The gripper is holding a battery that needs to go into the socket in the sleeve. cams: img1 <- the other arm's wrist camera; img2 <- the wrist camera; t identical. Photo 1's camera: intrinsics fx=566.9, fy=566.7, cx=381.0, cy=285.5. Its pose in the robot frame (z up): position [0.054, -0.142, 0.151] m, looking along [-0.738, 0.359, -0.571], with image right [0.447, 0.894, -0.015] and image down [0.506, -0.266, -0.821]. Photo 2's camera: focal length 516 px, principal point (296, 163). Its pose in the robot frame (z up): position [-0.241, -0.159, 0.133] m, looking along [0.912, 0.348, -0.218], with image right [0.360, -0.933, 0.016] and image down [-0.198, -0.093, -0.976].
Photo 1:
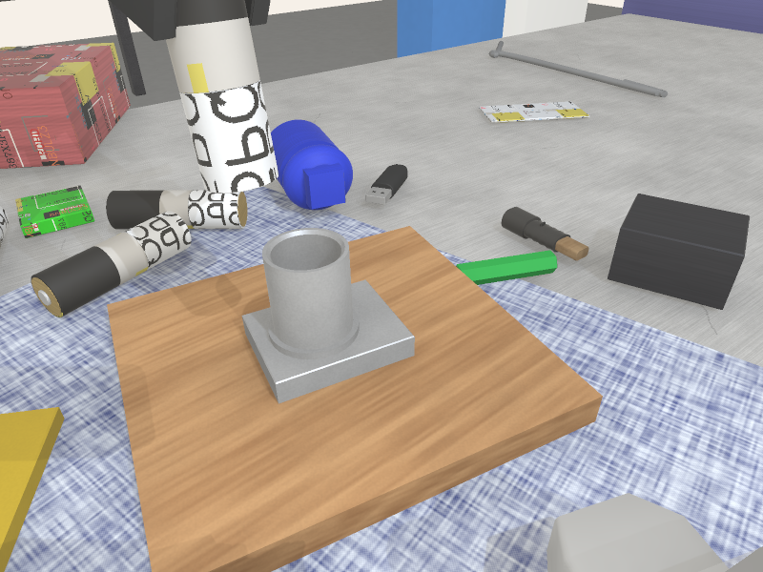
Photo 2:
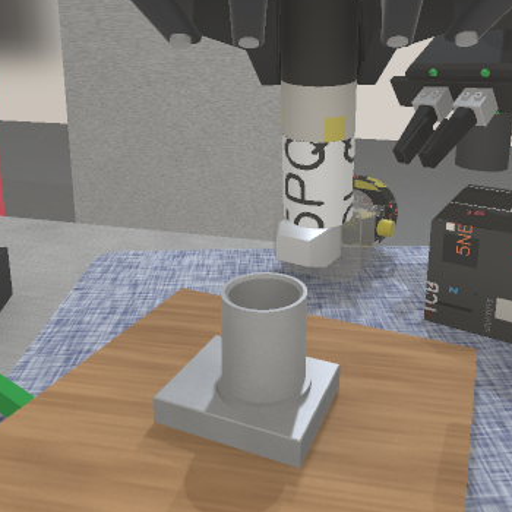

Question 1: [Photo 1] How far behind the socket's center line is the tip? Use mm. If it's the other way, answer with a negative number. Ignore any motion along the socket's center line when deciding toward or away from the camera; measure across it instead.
-5.9

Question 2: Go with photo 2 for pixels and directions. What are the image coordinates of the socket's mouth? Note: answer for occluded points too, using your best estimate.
(264, 290)

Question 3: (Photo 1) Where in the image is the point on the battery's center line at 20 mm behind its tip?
(225, 109)

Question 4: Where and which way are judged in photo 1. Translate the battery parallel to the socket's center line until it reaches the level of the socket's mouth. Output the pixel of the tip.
(256, 264)

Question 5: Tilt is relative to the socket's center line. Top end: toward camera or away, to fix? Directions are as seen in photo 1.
toward

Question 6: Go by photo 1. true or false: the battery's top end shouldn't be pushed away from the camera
true

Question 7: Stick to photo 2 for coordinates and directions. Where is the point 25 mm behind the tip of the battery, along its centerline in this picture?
(318, 135)

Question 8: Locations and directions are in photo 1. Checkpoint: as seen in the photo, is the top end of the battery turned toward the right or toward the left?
left

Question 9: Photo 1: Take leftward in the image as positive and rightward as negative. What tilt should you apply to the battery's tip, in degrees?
4°

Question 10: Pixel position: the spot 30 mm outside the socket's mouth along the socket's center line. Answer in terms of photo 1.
(296, 161)

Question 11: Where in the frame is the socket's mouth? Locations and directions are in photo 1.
(305, 248)

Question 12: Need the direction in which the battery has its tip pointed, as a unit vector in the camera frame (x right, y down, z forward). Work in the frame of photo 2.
[0.01, 0.94, 0.35]

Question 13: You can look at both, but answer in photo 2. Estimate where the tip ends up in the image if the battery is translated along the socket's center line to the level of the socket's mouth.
(315, 297)

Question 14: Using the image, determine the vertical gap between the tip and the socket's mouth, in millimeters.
28.1

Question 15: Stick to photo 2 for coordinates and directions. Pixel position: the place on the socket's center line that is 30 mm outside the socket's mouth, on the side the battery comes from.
(264, 202)

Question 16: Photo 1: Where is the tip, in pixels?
(242, 181)

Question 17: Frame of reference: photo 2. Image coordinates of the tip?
(317, 213)

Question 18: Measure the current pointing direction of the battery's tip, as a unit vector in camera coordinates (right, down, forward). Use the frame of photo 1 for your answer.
[0.10, 0.88, 0.47]
